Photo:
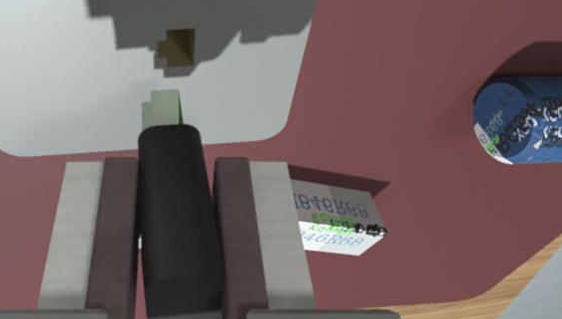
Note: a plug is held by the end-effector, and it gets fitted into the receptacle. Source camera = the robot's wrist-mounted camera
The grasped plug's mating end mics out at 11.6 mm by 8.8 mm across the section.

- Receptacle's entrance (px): (180, 48)
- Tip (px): (165, 108)
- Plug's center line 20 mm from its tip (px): (171, 171)
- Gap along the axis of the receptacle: 11.2 mm
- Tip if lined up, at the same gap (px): (185, 80)
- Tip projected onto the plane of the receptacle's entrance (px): (162, 76)
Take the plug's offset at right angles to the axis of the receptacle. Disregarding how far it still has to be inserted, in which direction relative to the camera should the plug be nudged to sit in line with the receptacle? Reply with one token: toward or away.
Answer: toward
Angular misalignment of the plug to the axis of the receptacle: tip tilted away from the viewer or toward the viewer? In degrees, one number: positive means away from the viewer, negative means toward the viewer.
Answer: 6
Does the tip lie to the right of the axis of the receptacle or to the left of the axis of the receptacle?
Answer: Left
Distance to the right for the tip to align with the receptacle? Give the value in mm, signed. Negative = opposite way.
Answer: 5.4
